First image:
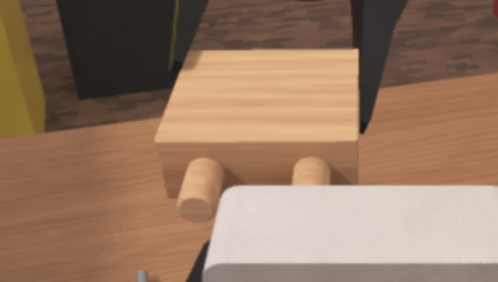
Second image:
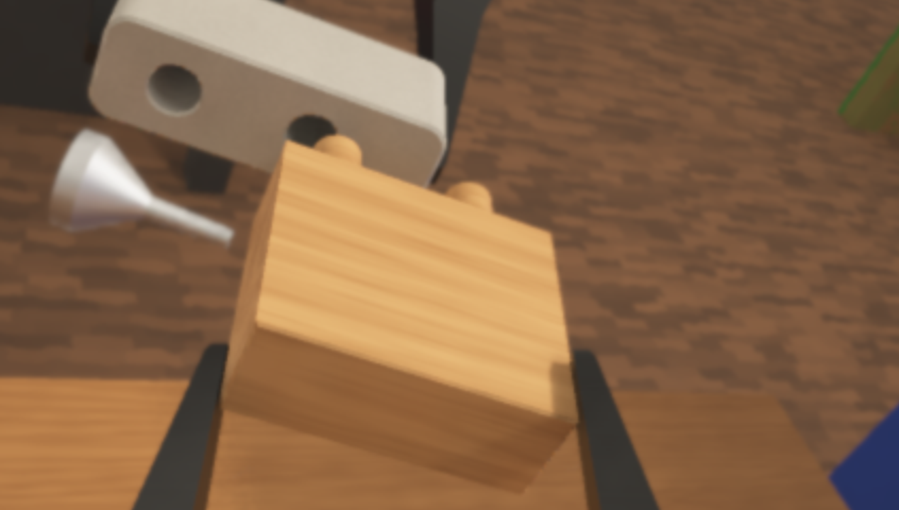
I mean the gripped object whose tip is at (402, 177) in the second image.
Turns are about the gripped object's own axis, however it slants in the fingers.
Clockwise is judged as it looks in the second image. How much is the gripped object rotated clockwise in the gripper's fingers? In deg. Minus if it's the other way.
22

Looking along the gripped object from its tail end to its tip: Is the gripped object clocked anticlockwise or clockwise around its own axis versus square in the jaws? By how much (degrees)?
22° clockwise
